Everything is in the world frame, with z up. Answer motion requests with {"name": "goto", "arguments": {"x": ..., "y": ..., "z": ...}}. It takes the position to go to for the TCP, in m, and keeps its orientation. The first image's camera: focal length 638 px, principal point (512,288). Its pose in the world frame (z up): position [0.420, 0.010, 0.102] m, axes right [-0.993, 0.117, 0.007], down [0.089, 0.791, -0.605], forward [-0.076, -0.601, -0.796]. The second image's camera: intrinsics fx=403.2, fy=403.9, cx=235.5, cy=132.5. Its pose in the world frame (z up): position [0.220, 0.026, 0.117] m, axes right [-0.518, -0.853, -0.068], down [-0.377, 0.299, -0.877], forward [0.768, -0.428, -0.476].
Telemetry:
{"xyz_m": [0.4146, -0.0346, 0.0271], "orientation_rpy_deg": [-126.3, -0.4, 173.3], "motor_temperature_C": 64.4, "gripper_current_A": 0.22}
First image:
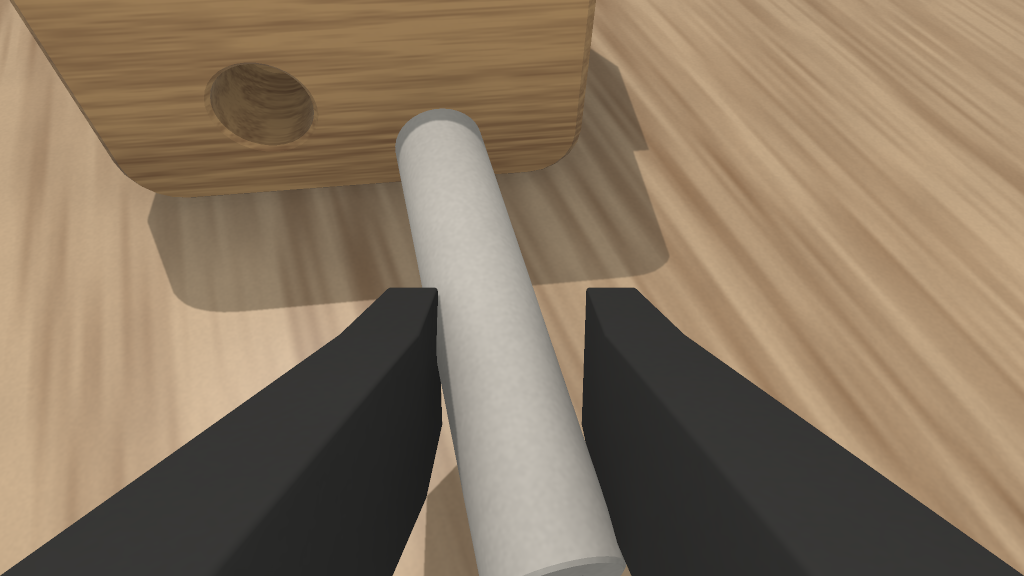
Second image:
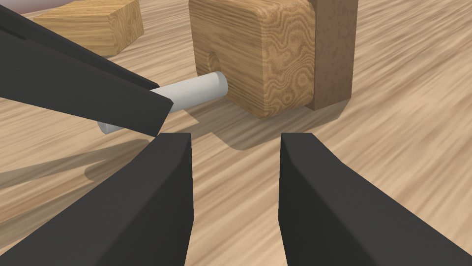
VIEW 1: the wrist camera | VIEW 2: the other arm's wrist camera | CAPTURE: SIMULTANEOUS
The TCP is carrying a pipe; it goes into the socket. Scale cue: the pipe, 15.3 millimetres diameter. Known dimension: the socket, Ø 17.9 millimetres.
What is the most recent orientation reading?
[-126.3, -0.4, 173.3]

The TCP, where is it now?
[0.4146, -0.0346, 0.0271]
